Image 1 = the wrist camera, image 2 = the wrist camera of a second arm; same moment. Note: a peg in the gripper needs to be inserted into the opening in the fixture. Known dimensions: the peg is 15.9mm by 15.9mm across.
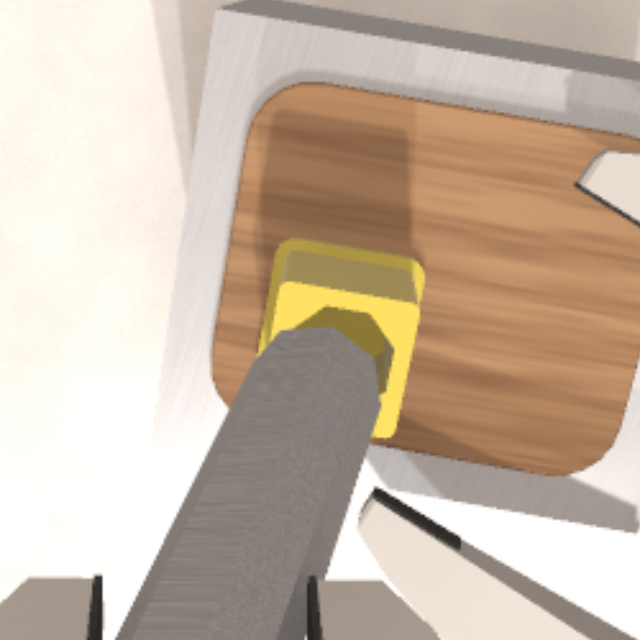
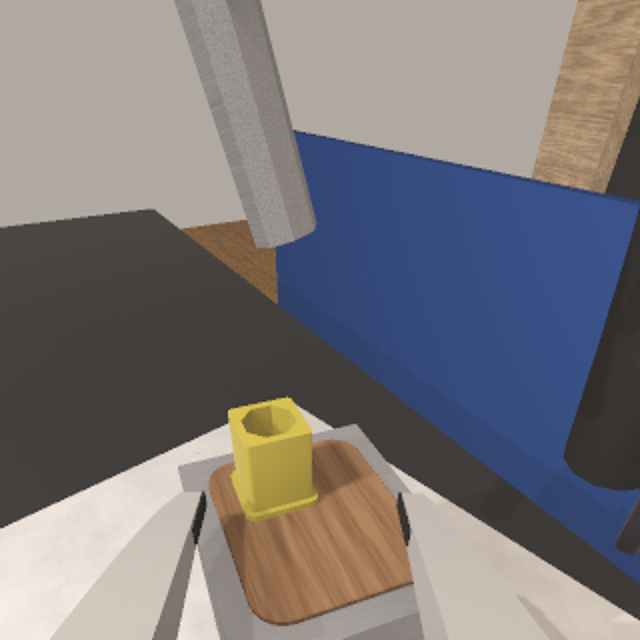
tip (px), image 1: x=315, y=386
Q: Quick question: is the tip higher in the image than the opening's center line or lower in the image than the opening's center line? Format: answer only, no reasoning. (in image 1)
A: higher
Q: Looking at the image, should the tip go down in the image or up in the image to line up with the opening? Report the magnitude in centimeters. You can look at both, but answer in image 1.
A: down, 1.01 cm
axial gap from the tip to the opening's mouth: 5.36 cm
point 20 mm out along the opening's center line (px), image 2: x=264, y=365
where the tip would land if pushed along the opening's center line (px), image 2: x=292, y=408
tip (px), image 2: x=286, y=235
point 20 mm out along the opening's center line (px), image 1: x=336, y=393
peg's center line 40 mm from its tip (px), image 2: x=228, y=36
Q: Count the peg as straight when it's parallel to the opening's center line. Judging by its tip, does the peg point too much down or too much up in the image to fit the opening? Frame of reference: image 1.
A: up
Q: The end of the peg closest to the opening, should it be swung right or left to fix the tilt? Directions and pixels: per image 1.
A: It should be swung left.
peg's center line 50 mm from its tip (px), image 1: x=220, y=619
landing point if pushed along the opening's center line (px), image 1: x=323, y=298
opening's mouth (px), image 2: x=268, y=420
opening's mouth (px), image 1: x=337, y=361
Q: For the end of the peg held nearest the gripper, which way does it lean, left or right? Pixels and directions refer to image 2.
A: left
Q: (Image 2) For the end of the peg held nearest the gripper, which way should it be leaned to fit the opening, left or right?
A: right
